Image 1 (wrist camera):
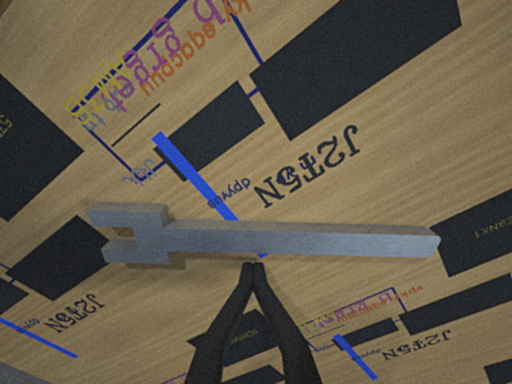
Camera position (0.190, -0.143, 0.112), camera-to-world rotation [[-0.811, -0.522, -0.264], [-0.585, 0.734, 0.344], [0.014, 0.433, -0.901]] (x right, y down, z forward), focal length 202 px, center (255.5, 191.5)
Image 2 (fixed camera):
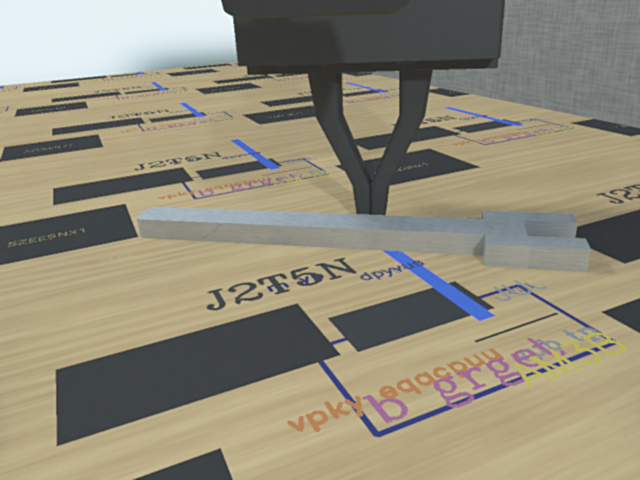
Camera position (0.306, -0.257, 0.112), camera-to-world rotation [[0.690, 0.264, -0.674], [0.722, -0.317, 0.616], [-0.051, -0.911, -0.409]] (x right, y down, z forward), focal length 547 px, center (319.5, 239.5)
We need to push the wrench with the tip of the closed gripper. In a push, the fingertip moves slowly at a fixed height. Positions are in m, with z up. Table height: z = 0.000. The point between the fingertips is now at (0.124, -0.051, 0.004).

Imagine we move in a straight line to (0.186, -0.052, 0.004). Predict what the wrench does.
It slides, and turns clockwise by about 10° (seen from above).
